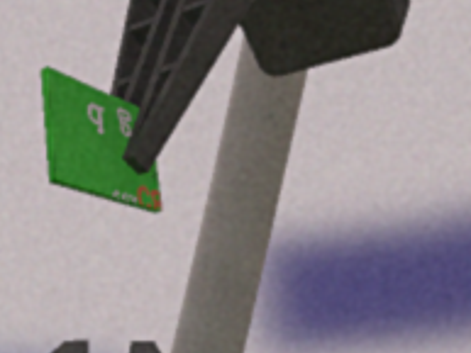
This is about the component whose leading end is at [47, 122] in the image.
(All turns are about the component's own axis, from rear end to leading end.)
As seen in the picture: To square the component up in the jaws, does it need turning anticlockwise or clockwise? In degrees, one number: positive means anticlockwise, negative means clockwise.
-9.4
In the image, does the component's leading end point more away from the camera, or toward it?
toward
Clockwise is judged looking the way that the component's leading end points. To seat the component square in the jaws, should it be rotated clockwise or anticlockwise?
anticlockwise
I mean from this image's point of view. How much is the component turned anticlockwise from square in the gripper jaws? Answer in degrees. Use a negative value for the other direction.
9.4
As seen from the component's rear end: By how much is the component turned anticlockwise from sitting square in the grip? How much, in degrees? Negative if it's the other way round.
-9.4
